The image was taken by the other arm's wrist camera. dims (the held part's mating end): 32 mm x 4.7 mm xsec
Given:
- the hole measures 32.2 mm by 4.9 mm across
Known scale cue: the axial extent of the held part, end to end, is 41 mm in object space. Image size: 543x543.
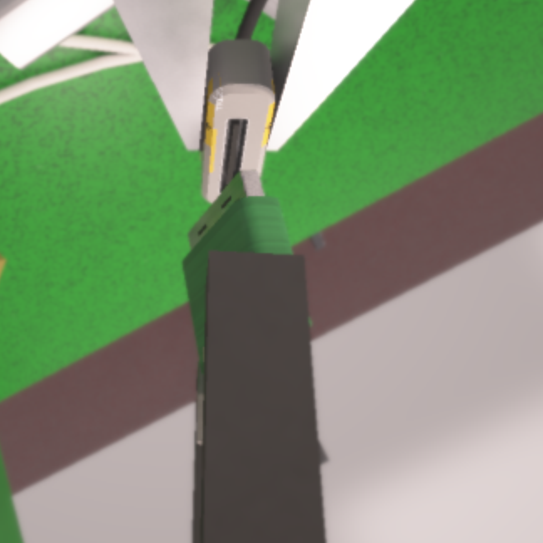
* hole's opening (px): (232, 159)
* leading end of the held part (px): (220, 203)
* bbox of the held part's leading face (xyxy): [186, 169, 258, 233]
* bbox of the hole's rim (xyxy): [219, 118, 248, 193]
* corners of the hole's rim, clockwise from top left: (227, 118), (248, 118), (236, 193), (219, 193)
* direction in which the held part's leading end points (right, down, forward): [-0.16, -0.87, 0.48]
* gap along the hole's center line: 17.2 mm
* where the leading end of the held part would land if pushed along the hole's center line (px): (217, 146)
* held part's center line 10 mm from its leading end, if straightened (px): (221, 240)
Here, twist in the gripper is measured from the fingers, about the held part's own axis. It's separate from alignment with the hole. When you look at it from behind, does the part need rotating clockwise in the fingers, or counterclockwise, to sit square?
counterclockwise
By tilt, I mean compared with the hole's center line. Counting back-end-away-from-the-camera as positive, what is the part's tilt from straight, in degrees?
7 degrees
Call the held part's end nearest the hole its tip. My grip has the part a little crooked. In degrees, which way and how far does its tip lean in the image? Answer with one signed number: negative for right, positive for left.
8°
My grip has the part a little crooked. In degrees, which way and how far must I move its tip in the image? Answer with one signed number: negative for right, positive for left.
-8°
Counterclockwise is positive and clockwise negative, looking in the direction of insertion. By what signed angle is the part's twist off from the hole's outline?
-20°
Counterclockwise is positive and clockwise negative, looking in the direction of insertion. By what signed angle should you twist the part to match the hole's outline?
+20°
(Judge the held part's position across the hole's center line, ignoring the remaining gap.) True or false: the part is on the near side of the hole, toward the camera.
True
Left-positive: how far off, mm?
3.8 mm
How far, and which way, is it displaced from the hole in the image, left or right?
3.8 mm left
